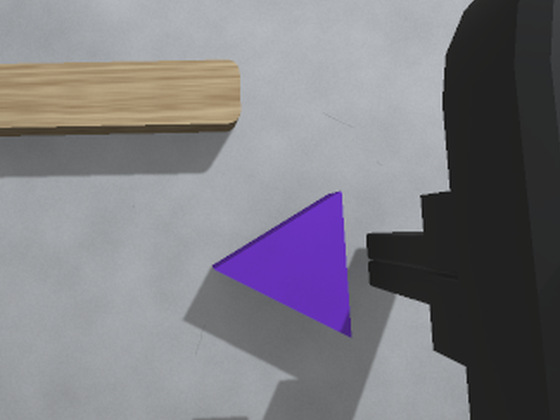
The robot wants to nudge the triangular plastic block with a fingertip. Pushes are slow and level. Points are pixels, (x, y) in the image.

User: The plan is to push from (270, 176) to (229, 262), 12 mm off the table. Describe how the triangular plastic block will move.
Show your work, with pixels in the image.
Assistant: In the image, it goes mostly down.
The center of mass is at (296, 263).
The push's line passes left of the center of mass.
Pushing down, left of the center of mass, turns it counterclockwise.
Answer: It slides, and turns counterclockwise by about 25° (seen from above).
